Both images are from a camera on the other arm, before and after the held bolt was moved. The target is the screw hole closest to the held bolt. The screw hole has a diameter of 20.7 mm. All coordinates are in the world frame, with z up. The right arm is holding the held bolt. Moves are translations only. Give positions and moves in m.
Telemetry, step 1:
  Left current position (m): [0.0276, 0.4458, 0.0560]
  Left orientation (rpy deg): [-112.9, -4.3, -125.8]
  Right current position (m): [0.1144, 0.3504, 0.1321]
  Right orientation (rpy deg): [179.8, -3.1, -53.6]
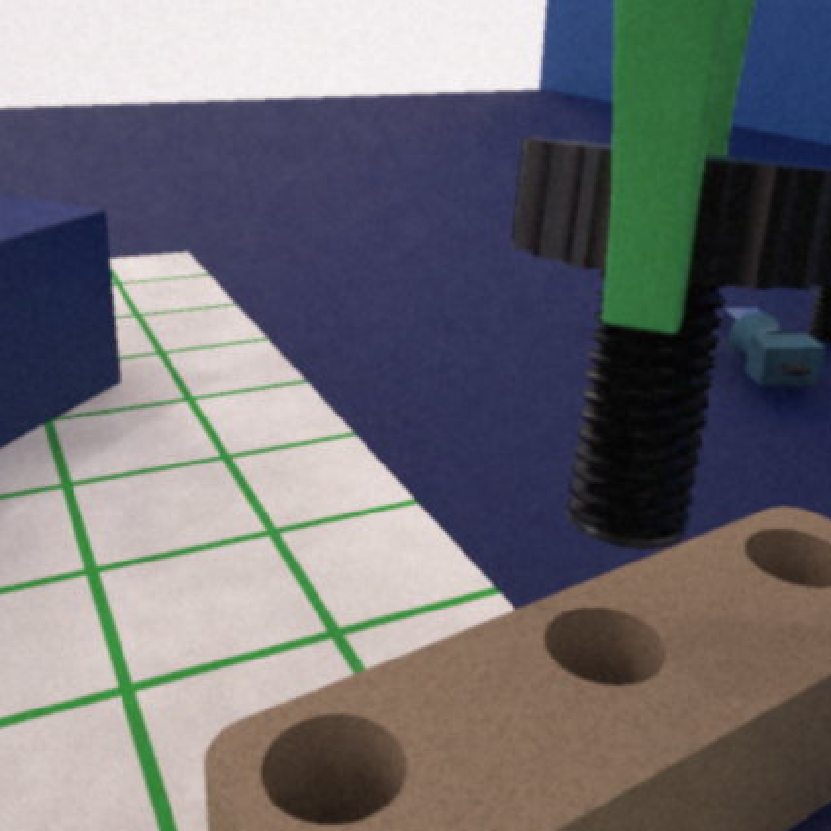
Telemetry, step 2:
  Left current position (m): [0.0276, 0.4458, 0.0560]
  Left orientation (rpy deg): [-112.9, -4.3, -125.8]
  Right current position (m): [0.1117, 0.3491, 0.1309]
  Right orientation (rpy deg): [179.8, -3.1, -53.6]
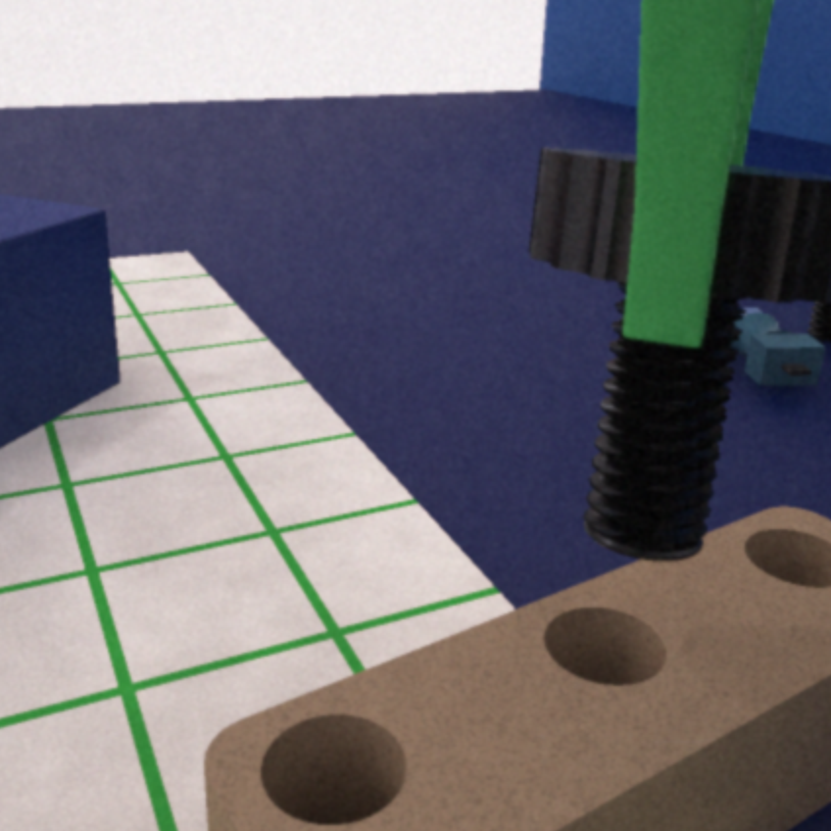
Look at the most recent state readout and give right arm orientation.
[179.8, -3.1, -53.6]
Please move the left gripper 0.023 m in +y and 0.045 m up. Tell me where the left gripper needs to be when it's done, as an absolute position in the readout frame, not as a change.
[0.0276, 0.4688, 0.1010]
